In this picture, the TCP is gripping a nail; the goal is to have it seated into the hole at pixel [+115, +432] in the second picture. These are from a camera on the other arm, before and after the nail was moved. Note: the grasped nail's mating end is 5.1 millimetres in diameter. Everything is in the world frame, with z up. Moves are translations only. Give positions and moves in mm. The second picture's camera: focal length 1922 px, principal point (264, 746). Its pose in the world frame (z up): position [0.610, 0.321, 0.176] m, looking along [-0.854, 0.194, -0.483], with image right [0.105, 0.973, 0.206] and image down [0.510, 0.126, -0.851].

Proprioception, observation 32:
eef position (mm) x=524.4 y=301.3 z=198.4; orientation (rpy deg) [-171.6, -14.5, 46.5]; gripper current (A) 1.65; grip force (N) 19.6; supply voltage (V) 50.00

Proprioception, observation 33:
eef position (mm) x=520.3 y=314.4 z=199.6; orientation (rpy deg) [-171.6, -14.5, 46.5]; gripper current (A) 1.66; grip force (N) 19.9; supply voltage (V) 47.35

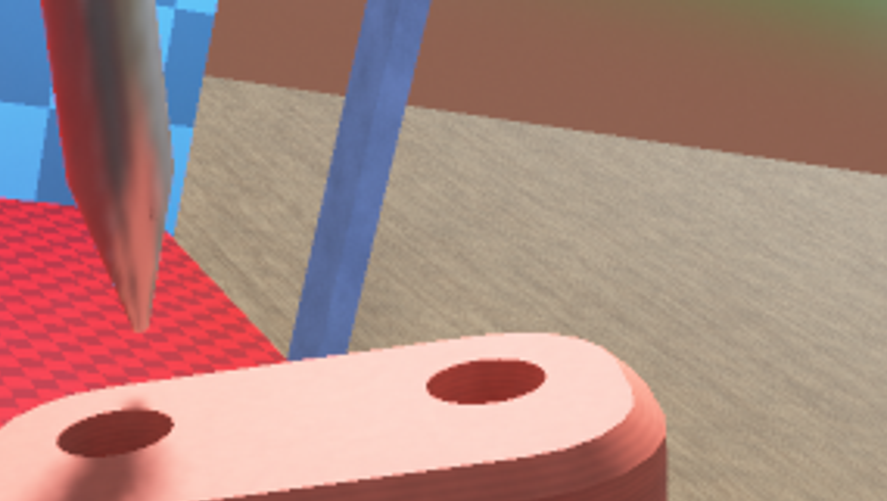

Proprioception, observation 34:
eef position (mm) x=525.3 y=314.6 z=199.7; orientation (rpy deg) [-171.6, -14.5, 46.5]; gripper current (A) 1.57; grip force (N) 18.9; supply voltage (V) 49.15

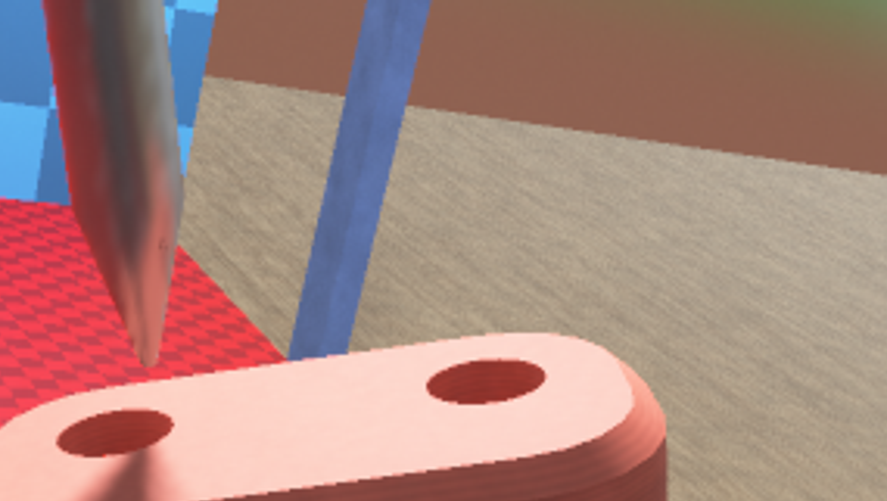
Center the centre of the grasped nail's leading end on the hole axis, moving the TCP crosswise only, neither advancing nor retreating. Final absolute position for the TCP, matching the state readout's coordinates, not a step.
x=526.7 y=312.6 z=199.0

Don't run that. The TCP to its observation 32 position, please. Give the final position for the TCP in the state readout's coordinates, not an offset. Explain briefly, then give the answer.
Now at x=525.3 y=314.6 z=199.7
Move by x=-0.9 y=-13.3 z=-1.3
x: 525.3 - 0.9 = 524.4
y: 314.6 - 13.3 = 301.3
z: 199.7 - 1.3 = 198.4
Answer: x=524.4 y=301.3 z=198.4

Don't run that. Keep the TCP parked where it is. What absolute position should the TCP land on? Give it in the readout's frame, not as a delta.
x=525.3 y=314.6 z=199.7
